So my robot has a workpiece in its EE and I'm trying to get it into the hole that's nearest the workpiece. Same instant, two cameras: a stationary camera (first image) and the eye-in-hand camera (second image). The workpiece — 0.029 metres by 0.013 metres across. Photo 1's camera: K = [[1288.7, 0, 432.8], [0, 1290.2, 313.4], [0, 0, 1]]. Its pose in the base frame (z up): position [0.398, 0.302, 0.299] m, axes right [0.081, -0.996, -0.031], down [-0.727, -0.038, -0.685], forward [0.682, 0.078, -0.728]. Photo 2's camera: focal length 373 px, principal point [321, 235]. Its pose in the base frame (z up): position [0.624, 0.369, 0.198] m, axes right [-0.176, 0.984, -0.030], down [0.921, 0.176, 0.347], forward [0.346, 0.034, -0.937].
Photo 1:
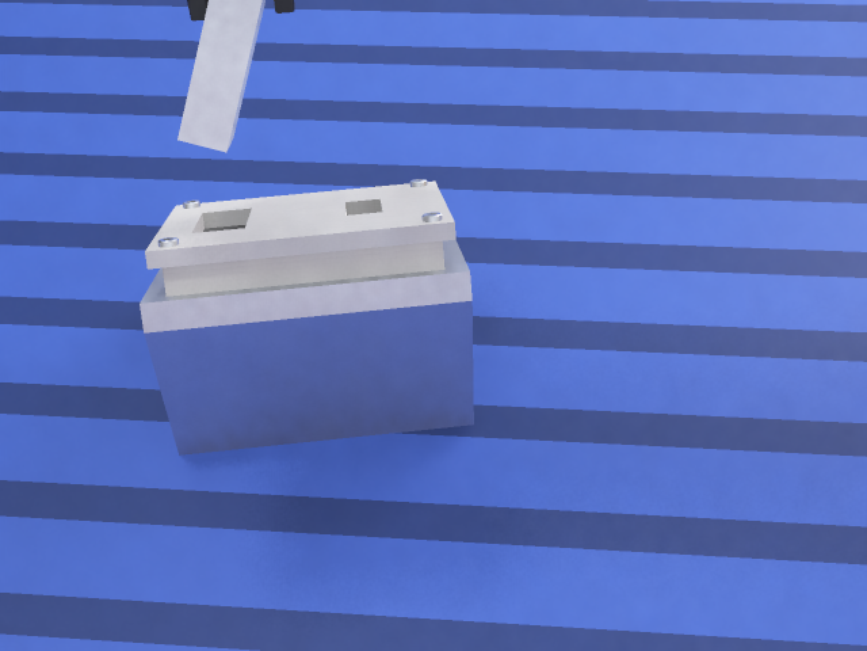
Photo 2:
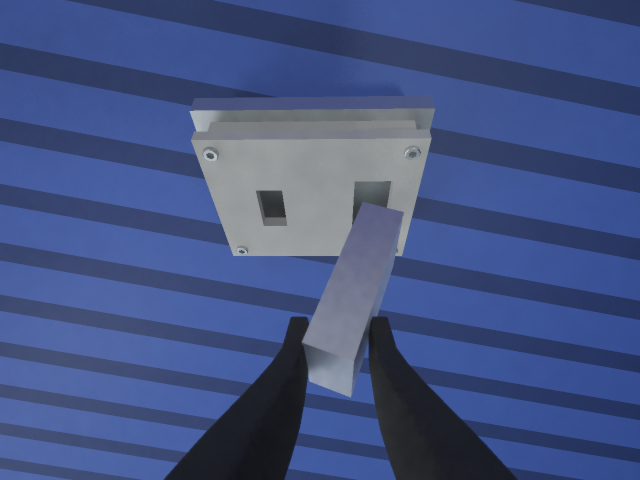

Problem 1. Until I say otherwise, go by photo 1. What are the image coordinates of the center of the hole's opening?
[222, 220]
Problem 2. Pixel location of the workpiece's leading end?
[206, 139]
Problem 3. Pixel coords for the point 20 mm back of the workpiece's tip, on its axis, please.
[223, 66]
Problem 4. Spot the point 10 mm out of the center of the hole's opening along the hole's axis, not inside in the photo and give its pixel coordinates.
[218, 185]
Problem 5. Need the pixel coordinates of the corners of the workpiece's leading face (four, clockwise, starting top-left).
[188, 126], [233, 138], [226, 152], [177, 140]
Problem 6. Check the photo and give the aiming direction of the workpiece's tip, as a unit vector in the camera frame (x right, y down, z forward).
[-0.26, 0.94, 0.23]
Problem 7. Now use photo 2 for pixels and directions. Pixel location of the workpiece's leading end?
[379, 236]
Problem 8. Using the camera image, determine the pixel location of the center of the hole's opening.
[371, 208]
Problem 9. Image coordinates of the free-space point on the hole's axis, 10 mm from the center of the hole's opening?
[372, 227]
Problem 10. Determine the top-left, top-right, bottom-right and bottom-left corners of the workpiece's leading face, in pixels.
[362, 201], [404, 212], [393, 265], [359, 256]
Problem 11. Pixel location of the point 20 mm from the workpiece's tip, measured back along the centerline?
[361, 284]
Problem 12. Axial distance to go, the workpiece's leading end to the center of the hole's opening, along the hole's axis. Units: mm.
25.1 mm
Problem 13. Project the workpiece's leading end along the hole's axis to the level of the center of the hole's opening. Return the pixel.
[374, 184]
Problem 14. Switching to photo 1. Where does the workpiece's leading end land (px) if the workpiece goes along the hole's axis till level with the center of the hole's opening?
[218, 229]
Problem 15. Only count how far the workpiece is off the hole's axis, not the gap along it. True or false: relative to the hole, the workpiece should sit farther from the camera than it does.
True
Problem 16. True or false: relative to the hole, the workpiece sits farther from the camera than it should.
False
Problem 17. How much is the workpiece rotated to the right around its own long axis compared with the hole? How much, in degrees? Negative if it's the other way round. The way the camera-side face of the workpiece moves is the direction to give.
1
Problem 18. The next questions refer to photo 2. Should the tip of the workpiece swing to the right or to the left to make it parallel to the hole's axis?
Left
